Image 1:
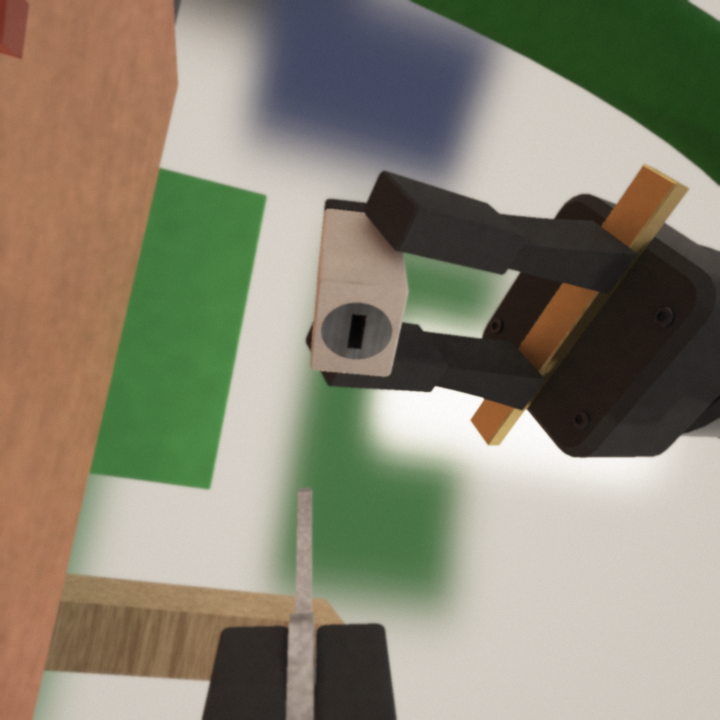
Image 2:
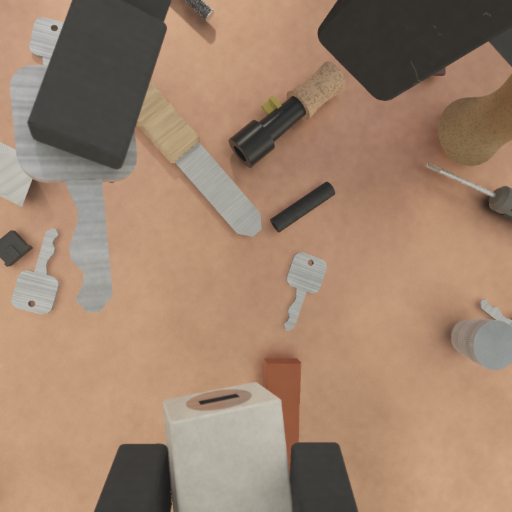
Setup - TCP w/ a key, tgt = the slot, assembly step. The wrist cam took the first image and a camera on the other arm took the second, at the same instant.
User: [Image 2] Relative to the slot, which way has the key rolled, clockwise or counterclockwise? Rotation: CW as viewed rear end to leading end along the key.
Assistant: Counterclockwise

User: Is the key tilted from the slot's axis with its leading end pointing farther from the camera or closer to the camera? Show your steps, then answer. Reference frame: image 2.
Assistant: If it were straight, the key would be seen about 87° from end-on
It's seen about 84° from end-on
Its rear end leans 87 - 84 = 3° closer to the camera, so its leading end points farther from the camera
So: Farther
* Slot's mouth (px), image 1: (356,331)
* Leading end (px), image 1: (305,491)
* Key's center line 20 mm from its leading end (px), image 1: (304,591)
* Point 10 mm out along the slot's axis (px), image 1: (357,365)
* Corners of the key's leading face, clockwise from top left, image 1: (298,487), (311,487), (311,495), (299,495)
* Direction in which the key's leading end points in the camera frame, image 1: [-0.06, -0.64, 0.76]
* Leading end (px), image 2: (94,311)
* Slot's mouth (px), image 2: (219,399)
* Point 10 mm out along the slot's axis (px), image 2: (214,351)
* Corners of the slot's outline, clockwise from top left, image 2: (198,401), (236,393), (239,397), (200,405)
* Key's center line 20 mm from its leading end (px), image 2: (85,216)
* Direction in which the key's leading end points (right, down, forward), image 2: [0.09, 1.00, 0.01]
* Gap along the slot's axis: 21.0 mm
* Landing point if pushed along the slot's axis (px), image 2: (103,412)
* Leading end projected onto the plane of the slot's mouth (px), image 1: (311,412)

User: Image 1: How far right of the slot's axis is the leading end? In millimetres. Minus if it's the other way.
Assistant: -8.7
